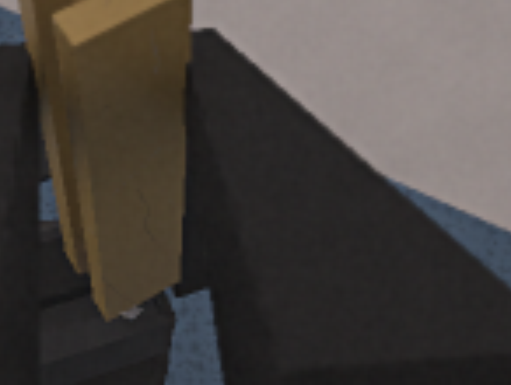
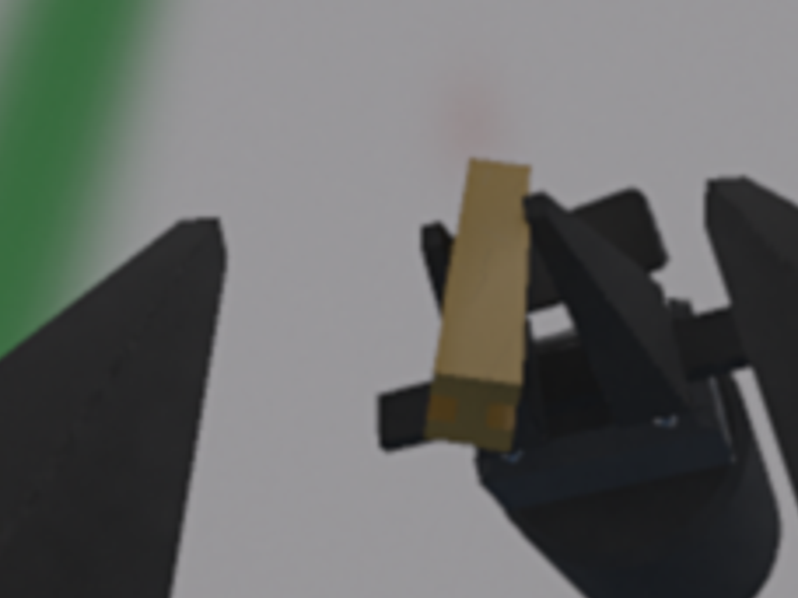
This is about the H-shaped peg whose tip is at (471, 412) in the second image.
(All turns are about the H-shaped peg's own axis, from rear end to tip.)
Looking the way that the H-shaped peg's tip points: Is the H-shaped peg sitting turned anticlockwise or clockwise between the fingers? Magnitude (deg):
Anticlockwise, 26.5°
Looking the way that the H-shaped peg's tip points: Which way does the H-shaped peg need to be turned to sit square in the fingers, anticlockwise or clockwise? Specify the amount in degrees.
Clockwise, 26.5°
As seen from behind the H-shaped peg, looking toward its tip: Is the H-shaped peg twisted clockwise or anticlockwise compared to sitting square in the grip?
Anticlockwise
